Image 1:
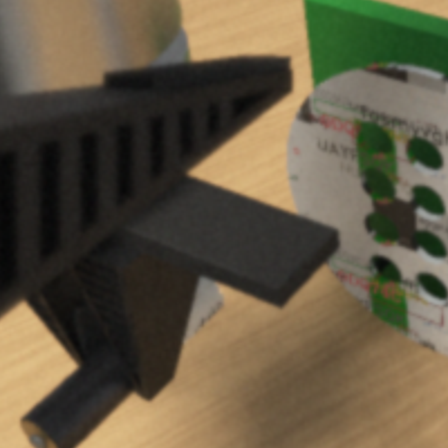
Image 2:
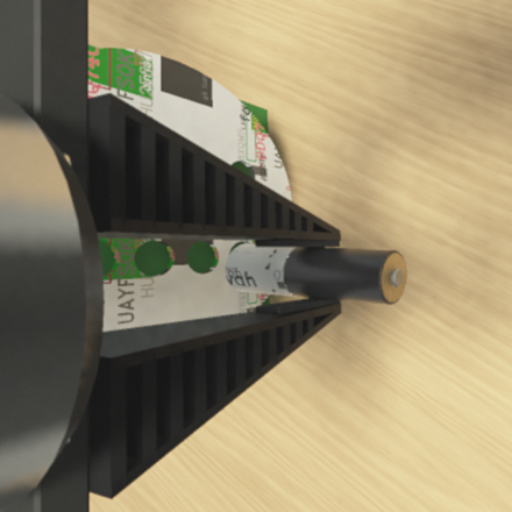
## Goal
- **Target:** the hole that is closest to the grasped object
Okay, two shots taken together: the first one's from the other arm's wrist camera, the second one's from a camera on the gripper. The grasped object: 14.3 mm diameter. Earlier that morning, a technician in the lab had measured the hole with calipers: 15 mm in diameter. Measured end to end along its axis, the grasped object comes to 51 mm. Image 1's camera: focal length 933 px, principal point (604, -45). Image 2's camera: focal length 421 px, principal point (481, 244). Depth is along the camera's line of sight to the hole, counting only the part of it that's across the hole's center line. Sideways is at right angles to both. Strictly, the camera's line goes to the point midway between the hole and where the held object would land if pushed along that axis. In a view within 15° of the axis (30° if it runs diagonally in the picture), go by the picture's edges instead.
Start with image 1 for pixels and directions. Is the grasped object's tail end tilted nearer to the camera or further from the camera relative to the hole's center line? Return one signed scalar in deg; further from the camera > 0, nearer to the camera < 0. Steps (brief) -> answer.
If it were straight, the grasped object would be seen about 62° from end-on
It's seen about 67° from end-on
Its tail end leans 67 - 62 = 5° further from the camera, so its tip points nearer to the camera
=> 5
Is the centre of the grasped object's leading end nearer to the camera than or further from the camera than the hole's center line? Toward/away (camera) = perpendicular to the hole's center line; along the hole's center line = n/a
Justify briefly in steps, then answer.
Image 1: tip at (205, 287), hole at (374, 139)
Image 2: tip at (245, 267), hole at (95, 259)
Let g be the gap along the axis, d the offset away from image 1's camera, and s the offset downward in image 1
s ≈ -2.1 mm
In image 1 it looks 59.0 mm out along the axis: 0.78 g + 0.63 d = 59.0
In image 2 it looks 2.9 mm across the axis (down is positive): 0.63 d - 0.78 s = 2.9
Solving: g = 74.0 mm, d = 2.0 mm
=> further
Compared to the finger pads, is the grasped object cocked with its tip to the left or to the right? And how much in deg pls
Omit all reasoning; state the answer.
3° right
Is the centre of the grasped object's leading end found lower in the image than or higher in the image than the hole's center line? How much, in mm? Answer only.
2.1 mm higher
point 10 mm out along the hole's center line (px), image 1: (356, 156)
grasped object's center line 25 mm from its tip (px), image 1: (129, 358)
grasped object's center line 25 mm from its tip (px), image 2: (315, 272)
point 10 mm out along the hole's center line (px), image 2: (112, 259)
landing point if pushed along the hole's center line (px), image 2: (96, 267)
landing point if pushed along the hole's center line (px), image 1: (366, 138)
